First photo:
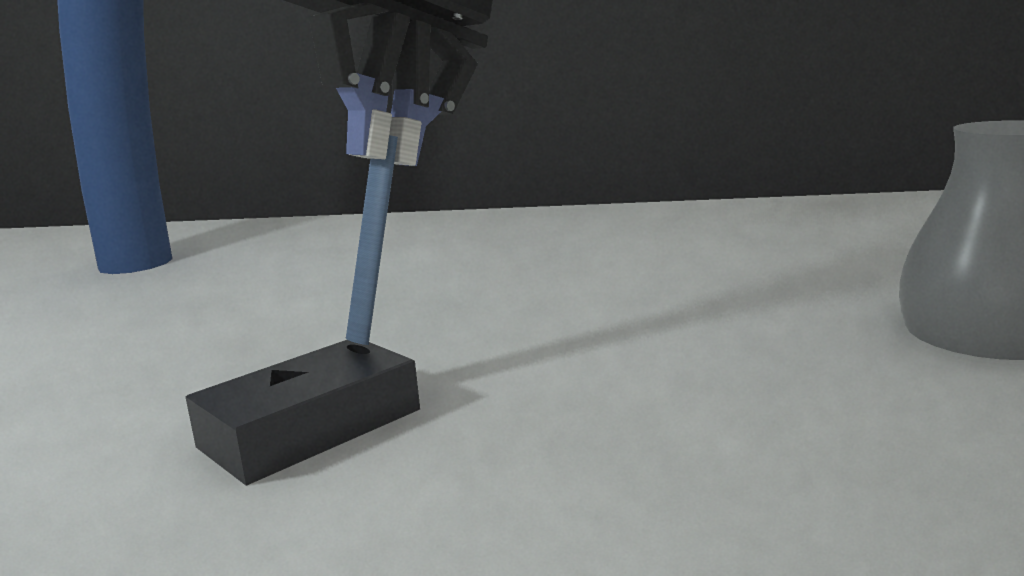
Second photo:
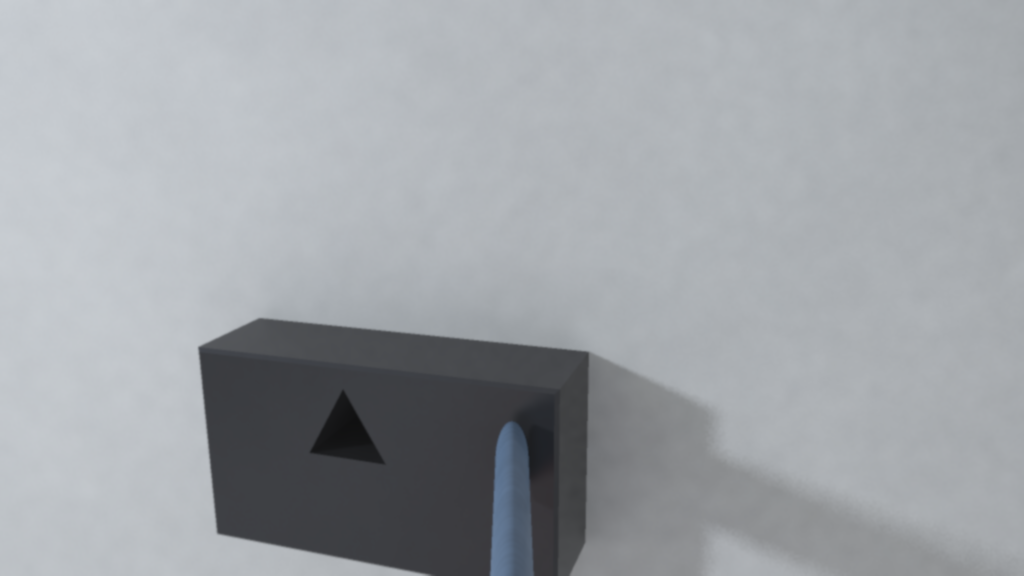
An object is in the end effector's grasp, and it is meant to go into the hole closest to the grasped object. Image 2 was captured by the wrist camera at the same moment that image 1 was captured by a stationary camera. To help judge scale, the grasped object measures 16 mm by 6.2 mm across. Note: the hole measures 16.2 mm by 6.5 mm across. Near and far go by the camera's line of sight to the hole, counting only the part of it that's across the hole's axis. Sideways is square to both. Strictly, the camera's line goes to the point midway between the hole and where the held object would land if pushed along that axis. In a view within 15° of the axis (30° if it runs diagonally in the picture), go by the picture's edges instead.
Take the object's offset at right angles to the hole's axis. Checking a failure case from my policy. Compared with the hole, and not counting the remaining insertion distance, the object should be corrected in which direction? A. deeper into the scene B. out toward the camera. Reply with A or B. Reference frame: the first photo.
B
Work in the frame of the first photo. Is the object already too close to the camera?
No
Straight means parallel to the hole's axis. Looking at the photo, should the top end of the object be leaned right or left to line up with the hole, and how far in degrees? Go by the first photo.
Left, 15.1°
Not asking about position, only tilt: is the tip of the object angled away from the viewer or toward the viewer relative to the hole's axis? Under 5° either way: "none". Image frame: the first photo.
Toward
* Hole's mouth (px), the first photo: [358, 349]
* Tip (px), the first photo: [357, 341]
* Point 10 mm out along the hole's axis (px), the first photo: [355, 328]
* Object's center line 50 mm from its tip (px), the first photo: [372, 229]
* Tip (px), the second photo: [511, 460]
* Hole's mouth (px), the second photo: [513, 460]
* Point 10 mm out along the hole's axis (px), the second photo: [496, 483]
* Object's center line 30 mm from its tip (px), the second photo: [511, 540]
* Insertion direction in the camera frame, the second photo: [0.32, -0.24, 0.92]
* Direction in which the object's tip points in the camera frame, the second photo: [0.00, -0.23, 0.97]
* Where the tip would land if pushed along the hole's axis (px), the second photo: [517, 453]
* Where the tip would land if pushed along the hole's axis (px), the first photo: [357, 347]
